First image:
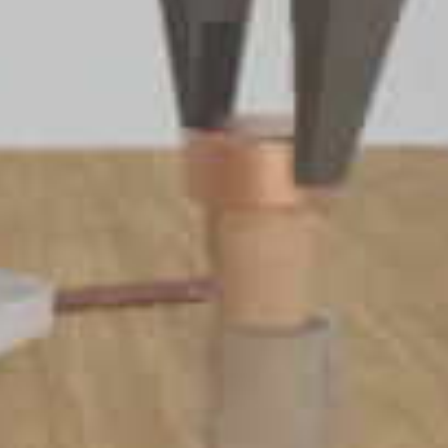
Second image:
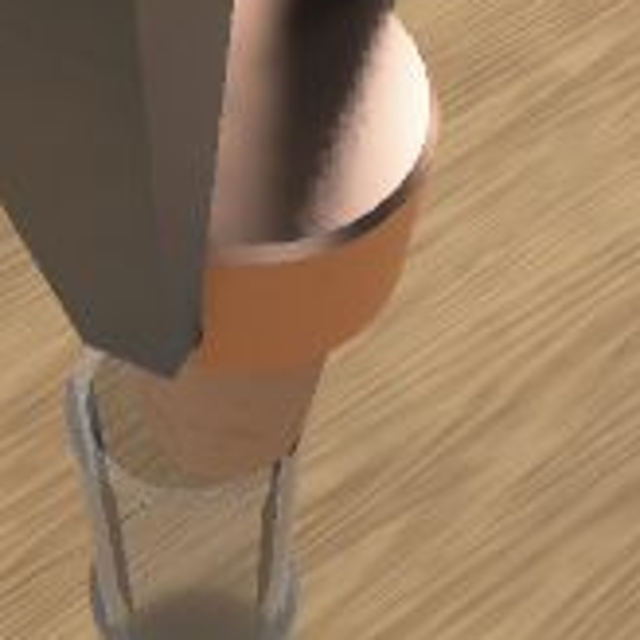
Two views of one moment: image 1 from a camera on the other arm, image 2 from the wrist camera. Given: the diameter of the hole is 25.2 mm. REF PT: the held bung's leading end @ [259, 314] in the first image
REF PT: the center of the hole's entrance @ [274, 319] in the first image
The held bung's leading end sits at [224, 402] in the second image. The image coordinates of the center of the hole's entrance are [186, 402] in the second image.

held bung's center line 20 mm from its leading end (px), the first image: [260, 231]
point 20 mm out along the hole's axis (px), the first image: [278, 236]
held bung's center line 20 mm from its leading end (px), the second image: [231, 289]
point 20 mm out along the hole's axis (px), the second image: [181, 288]
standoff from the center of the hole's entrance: 2.0 mm
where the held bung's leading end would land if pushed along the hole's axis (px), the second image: [224, 412]
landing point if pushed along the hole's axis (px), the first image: [258, 323]
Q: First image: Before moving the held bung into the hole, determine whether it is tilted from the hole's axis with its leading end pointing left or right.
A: right
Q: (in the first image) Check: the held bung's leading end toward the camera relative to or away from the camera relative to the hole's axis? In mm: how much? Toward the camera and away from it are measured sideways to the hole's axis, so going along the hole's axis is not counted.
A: 3.7 mm toward
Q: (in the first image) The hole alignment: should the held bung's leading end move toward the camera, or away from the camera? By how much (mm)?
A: 3.7 mm away
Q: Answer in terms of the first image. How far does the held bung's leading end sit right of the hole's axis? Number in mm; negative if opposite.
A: -3.3
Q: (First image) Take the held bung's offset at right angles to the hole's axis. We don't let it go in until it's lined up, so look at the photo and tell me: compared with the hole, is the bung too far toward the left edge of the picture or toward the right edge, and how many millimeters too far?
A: Toward the left edge, 3.3 mm
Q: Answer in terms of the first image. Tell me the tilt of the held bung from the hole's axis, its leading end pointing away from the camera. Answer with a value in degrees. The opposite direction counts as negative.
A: 1
